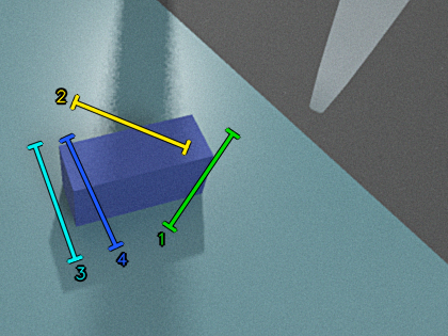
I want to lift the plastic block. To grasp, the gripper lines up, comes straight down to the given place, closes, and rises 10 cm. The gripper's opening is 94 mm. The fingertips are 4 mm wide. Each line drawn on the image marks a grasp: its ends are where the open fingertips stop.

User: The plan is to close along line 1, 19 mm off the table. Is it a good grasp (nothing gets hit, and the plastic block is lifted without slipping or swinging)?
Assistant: No.
